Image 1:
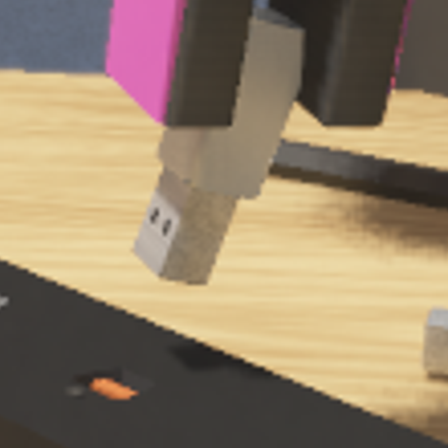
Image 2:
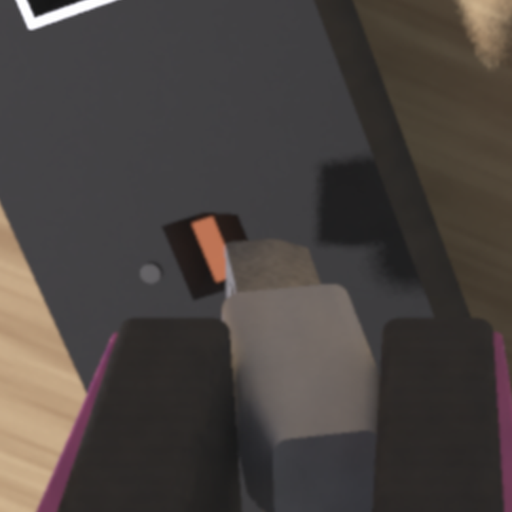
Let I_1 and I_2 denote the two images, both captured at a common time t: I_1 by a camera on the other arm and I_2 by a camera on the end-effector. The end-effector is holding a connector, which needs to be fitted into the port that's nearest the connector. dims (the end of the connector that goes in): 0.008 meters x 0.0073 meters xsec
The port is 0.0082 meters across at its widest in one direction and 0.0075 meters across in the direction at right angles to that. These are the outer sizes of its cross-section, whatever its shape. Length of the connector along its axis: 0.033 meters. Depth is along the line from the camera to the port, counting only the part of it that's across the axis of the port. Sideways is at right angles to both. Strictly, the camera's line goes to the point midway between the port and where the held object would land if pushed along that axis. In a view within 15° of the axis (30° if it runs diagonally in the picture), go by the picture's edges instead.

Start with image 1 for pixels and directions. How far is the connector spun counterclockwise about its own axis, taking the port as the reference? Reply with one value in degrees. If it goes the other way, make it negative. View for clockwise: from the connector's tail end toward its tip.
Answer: -20
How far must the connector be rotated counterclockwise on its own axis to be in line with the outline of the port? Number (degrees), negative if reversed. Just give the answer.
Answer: 20
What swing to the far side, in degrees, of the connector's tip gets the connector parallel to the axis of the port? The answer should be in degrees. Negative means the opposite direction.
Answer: 2
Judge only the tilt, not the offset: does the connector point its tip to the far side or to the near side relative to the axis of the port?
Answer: near side
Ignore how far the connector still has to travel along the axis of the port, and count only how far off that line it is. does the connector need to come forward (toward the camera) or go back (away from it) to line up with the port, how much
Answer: forward, 5 mm
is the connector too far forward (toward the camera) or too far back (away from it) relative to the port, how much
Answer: too far back, 5 mm
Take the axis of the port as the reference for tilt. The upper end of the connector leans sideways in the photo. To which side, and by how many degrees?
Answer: Right, 17°
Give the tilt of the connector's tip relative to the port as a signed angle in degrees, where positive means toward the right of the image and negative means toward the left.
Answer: -17°
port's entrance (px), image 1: [116, 382]
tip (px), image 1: [170, 271]
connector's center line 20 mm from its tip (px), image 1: [228, 116]
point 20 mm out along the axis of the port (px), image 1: [125, 219]
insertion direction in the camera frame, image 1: [-0.05, 0.98, 0.20]
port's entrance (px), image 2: [212, 252]
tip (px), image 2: [267, 278]
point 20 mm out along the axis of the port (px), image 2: [169, 334]
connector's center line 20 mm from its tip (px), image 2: [300, 391]
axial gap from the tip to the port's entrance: 12 mm
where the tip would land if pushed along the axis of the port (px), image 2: [286, 231]
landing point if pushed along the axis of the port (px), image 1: [164, 369]
